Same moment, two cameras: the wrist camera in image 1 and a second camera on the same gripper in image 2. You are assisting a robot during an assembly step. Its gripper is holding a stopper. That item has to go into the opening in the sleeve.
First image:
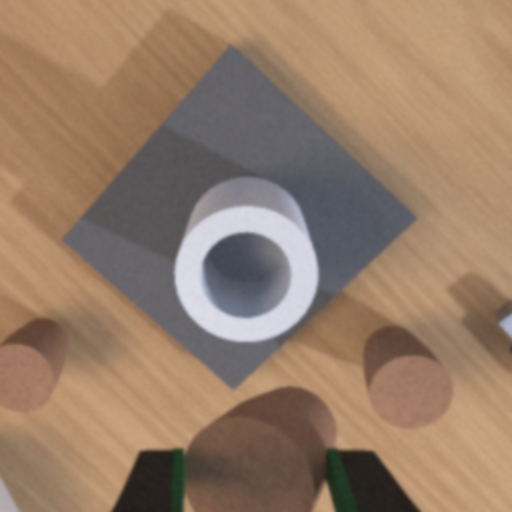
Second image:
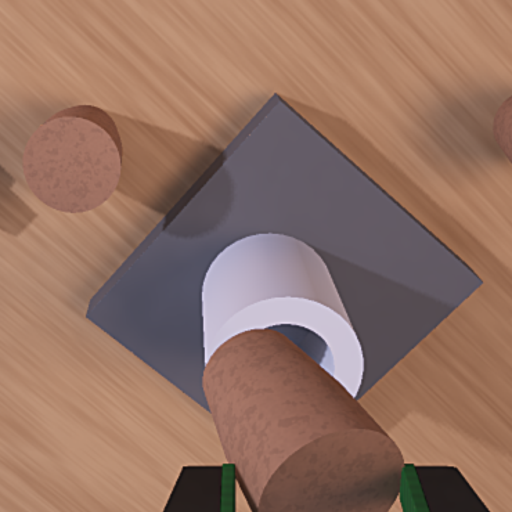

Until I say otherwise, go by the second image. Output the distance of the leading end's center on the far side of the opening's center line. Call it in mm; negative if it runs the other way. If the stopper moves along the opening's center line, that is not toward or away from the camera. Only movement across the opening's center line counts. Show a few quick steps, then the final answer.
The second image: leading end at (250, 371), opening at (284, 369)
The first image: leading end at (293, 427), opening at (245, 275)
Let g be the gap along the axis, d the offset away from the second image's camera, and s the offset to the right in the second image
s ≈ -5.9 mm
In the second image it looks -0.8 mm out along the axis: 0.46 g + 0.89 d + 0.03 s = -0.8
In the first image it looks 28.0 mm out along the axis: 0.29 g - 0.95 d + 0.16 s = 28.0
Solving: g = 36.2 mm, d = -19.4 mm
=> -19.4
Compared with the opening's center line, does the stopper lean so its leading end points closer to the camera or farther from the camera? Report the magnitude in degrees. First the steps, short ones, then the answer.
Leading end at (250, 371)
20 mm back along its center line: (304, 452)
If it were straight, that would be at (260, 439)
The difference has a component of 25.3 px farther from the camera
At about 6.35 px/mm, that's 25.3 / 6.35 = 4.0 mm
Its rear end leans asin(4.0 / 20) = 12° that way, so its leading end points closer to the camera
=> closer, 12 deg
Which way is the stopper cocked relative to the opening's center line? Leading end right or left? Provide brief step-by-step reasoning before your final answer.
Leading end at (250, 371)
20 mm back along its center line: (304, 452)
If it were straight, that would be at (260, 439)
The difference has a component of 41.1 px right
At about 7.39 px/mm, that's 41.1 / 7.39 = 5.6 mm
Its rear end leans asin(5.6 / 20) = 16° that way, so its leading end points left
=> left
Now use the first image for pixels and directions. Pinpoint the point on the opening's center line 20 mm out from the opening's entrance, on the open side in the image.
(245, 304)
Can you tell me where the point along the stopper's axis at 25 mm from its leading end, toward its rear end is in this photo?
(252, 475)
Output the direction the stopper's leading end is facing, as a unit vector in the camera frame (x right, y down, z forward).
[0.45, -0.14, 0.88]
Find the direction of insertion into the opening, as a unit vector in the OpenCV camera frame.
[0.15, -0.30, 0.94]
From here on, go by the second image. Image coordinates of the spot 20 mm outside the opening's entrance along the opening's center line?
(295, 420)
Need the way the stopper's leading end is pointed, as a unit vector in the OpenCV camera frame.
[-0.29, -0.47, 0.83]
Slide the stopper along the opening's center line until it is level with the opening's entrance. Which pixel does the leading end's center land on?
(237, 286)
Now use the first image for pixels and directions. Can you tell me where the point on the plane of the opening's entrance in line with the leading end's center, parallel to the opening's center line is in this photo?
(284, 353)
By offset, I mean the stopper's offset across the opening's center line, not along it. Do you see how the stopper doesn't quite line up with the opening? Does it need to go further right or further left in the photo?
It needs to go further left.
